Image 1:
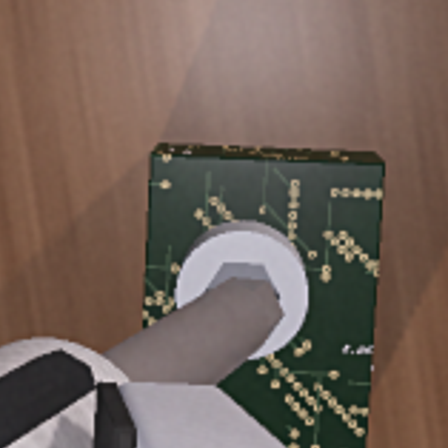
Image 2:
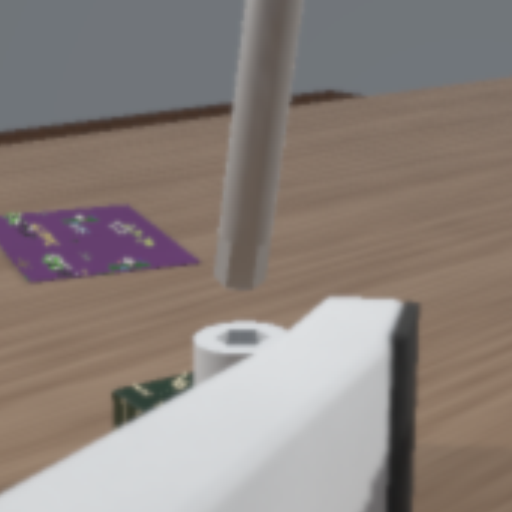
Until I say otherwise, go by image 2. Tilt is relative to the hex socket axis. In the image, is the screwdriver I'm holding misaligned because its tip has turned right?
No
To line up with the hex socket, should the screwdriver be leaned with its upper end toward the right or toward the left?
Its upper end should be leaned toward the left.
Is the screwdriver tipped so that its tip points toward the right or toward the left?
Its tip points toward the left.
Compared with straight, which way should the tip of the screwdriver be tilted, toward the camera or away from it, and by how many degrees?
Toward the camera, 11°
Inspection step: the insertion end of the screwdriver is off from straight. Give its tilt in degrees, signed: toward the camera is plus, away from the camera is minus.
-11°
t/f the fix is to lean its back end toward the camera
false
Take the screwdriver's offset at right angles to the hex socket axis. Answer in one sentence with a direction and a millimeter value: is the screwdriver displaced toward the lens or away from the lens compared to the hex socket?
It is displaced 0.9 mm away from the lens.
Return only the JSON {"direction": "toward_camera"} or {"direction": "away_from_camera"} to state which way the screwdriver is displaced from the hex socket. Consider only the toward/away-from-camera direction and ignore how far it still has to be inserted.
{"direction": "away_from_camera"}
